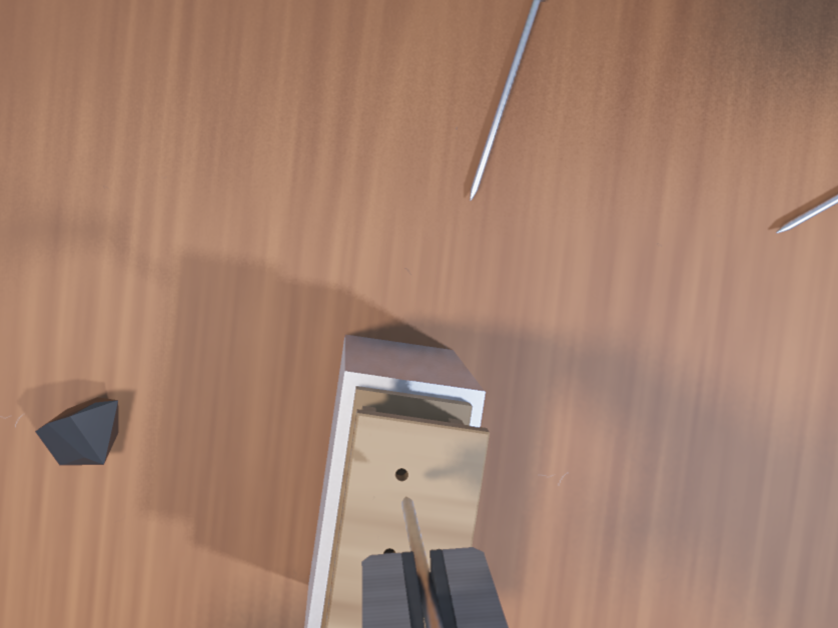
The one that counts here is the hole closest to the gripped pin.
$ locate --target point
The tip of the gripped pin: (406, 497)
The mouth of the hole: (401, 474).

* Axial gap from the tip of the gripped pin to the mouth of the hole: 10 mm
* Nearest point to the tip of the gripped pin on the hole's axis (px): (405, 492)
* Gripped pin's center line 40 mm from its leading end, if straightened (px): (427, 601)
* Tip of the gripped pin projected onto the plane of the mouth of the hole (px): (402, 479)
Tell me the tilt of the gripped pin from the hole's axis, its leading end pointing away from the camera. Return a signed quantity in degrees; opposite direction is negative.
0
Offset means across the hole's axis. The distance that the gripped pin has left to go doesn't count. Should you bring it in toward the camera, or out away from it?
In toward the camera
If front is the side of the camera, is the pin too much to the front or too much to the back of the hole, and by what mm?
Too much to the back, 1 mm.
